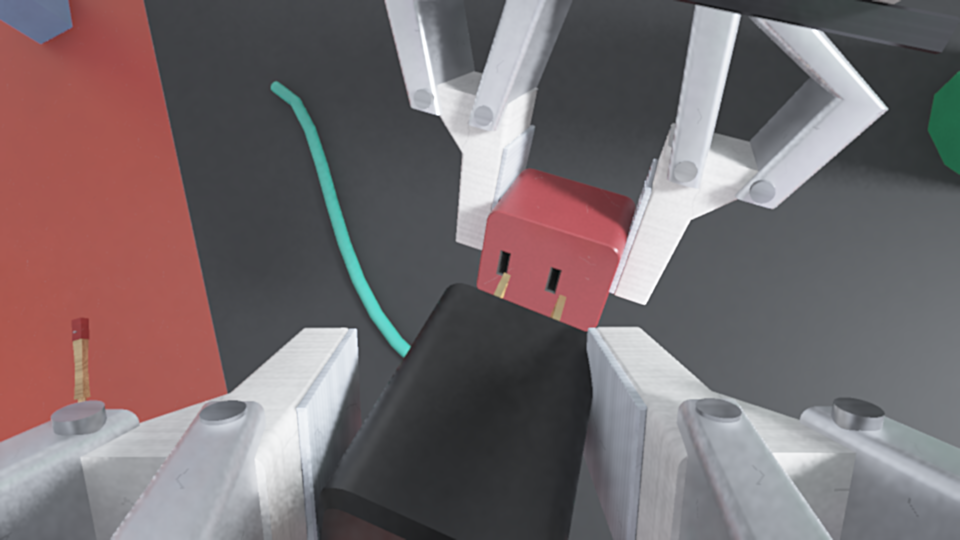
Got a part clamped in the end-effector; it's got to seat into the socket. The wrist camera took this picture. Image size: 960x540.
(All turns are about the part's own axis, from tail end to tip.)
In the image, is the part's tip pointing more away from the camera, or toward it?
Away
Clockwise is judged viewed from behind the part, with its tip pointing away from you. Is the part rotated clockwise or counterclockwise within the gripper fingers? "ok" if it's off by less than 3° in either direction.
Clockwise
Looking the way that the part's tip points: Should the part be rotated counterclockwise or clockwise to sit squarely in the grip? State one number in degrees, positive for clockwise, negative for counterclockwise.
-14
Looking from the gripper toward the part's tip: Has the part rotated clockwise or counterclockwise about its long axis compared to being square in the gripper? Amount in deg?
Clockwise, 14°
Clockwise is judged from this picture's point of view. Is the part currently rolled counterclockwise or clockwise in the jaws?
Clockwise
